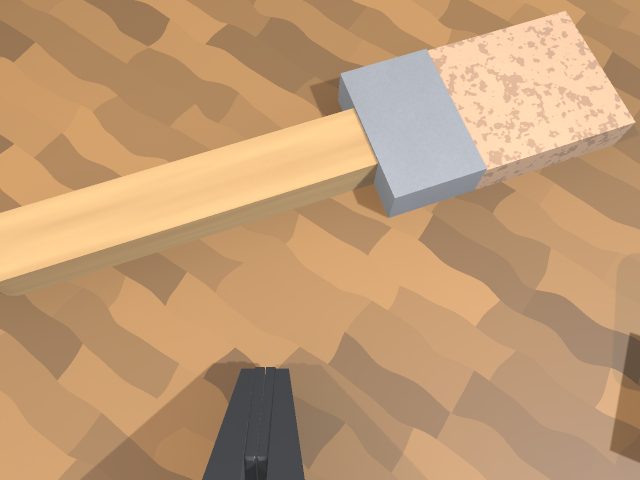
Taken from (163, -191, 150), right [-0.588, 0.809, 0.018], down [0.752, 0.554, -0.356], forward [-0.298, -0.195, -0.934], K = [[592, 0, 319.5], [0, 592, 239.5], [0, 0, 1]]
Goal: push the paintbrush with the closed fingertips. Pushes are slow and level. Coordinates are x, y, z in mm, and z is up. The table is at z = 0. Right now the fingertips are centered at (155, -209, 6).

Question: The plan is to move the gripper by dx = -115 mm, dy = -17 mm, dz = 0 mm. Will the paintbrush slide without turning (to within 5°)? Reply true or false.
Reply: false
